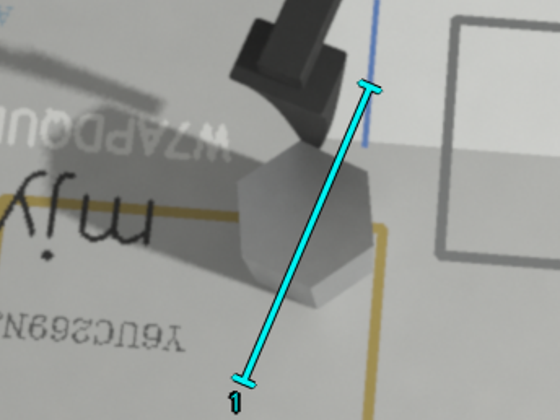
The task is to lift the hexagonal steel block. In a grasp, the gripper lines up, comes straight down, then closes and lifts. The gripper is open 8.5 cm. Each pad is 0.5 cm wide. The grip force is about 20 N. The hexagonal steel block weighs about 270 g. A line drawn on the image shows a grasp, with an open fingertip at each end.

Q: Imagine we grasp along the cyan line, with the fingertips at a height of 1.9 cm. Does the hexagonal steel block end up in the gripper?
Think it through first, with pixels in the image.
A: Open fingertips: (243, 381) and (369, 86)
Way in: clear.
The fingers overlap it by 2.0 cm from their tips.
Width at the pads: 3.2 cm
Once gripped, the pads press on it head-on.
Weight: about 270 g
Center of mass: (309, 229), 0.0 cm horizontally from the middle of where it's gripped
The pads can hold that.
Answer: Yes
